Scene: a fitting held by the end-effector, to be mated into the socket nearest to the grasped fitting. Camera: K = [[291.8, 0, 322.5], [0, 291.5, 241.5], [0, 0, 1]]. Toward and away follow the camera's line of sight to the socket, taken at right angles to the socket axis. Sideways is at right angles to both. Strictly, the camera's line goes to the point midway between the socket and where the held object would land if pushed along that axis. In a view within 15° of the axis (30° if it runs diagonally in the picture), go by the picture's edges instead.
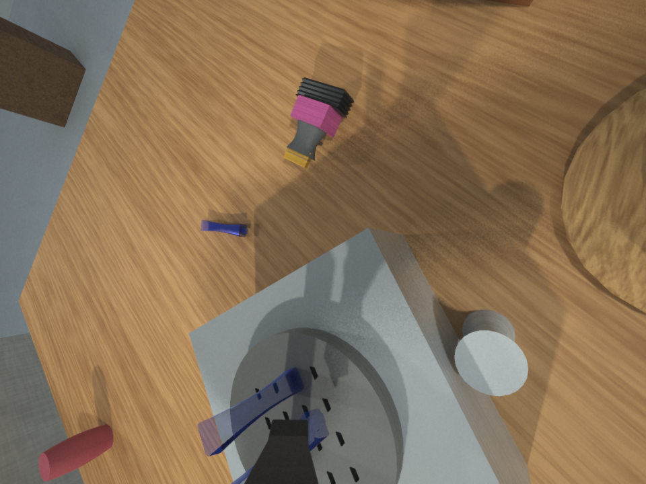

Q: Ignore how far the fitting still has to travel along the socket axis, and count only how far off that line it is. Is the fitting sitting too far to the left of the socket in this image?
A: No
